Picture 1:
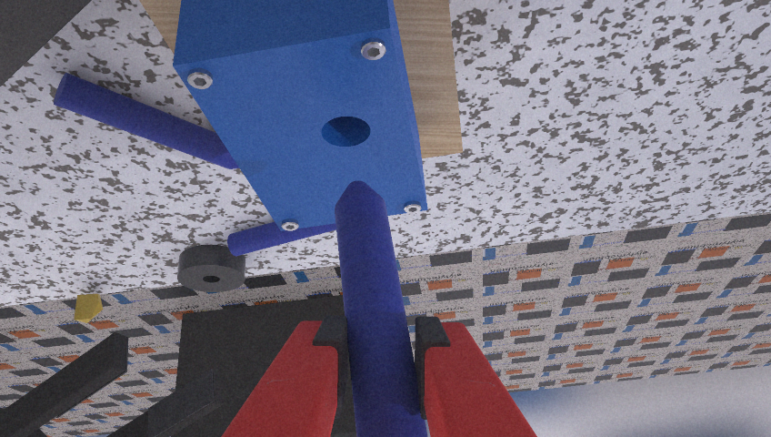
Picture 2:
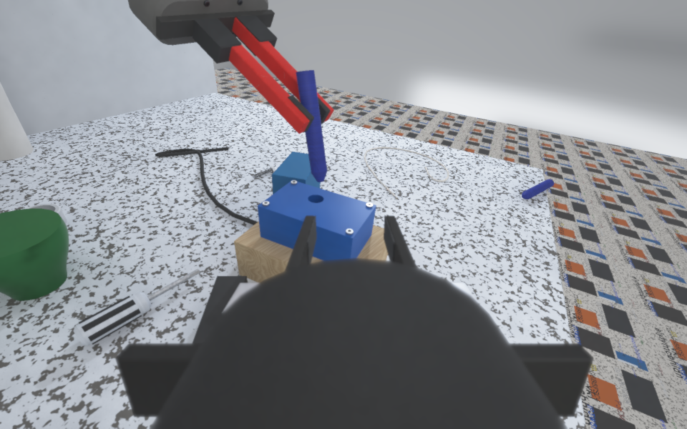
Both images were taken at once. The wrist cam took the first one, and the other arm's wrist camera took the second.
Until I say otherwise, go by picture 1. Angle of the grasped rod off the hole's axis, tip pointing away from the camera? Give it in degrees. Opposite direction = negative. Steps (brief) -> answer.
If it were straight, the grasped rod would be seen about 57° from end-on
It's seen about 43° from end-on
Its rear end leans 57 - 43 = 14° toward the camera, so its tip points away from the camera
Answer: 14
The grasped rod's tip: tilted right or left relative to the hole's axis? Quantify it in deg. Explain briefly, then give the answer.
Tip at [357, 188]
50 mm back along its center line: [376, 322]
If it were straight, that would be at [366, 346]
The difference has a component of 10.4 px right
At about 3.86 px/mm, that's 10.4 / 3.86 = 2.7 mm
Its rear end leans asin(2.7 / 50) = 3° that way, so its tip points left
Answer: Left, 3°
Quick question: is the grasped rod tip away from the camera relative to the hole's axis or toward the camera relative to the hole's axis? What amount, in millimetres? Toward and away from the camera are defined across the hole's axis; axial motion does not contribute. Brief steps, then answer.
Picture 1: tip at [357, 188], hole at [346, 132]
Picture 2: tip at [320, 181], hole at [315, 198]
Let g be the gap along the axis, d the offset away from picture 1's camera, and s the offset to the right in picture 1
s ≈ 2.6 mm
In picture 1 it looks 17.2 mm out along the axis: 0.79 g + 0.61 d - 0.01 s = 17.2
In picture 2 it looks 16.7 mm out along the axis: 0.85 g - 0.32 d + 0.41 s = 16.7
Solving: g = 19.5 mm, d = 3.0 mm
Answer: Away, 3.0 mm
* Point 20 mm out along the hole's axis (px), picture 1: [348, 184]
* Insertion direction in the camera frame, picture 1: [-0.07, -0.87, 0.50]
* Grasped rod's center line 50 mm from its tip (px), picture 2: [312, 127]
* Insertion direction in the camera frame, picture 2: [-0.08, 0.82, 0.56]
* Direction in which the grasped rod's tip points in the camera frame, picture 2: [0.10, 0.91, 0.39]
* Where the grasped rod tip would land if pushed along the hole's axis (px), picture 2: [319, 198]
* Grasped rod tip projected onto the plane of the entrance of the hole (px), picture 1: [354, 137]
